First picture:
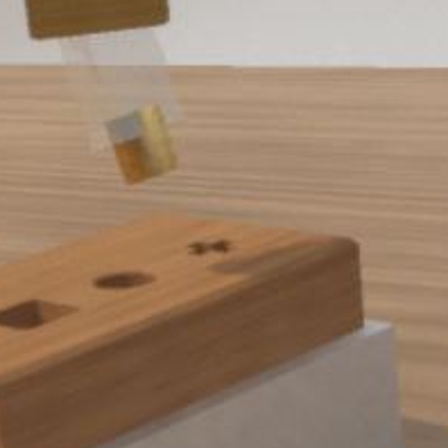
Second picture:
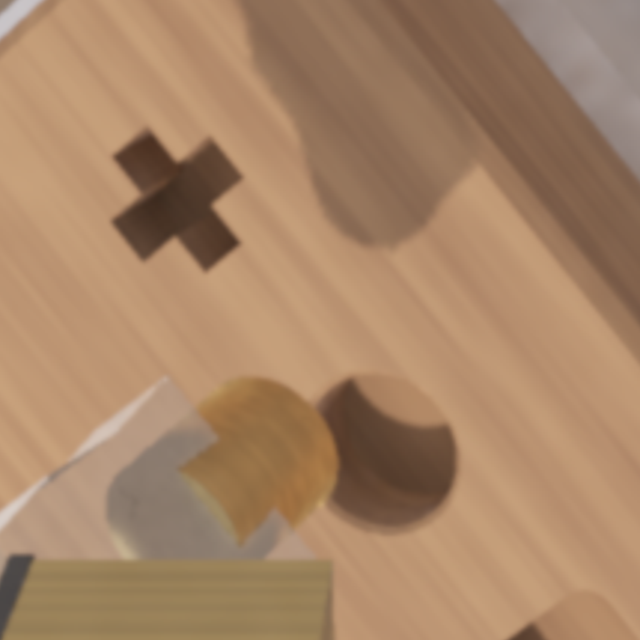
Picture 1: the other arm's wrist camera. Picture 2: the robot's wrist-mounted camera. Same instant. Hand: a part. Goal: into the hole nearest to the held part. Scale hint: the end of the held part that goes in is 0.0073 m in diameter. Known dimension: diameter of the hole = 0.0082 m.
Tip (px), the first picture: (153, 176)
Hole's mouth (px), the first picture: (125, 279)
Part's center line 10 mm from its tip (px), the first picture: (127, 100)
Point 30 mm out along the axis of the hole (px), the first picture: (98, 45)
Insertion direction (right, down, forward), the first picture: [0.10, 0.94, 0.32]
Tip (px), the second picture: (274, 441)
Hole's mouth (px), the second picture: (379, 452)
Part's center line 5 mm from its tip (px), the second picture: (214, 495)
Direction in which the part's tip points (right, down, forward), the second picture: [0.48, -0.45, 0.76]
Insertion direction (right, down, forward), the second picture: [0.31, -0.27, 0.91]
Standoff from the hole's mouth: 12.9 mm
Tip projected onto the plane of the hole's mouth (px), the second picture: (374, 359)
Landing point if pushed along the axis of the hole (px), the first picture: (163, 274)

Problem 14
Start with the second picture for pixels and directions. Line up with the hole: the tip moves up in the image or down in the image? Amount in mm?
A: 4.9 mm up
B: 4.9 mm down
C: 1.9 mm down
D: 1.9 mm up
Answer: B

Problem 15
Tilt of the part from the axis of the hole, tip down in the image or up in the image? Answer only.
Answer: Up

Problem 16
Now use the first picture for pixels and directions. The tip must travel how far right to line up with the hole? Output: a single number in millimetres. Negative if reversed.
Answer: -4.9

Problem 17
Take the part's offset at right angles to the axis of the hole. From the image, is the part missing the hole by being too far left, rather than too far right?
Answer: No
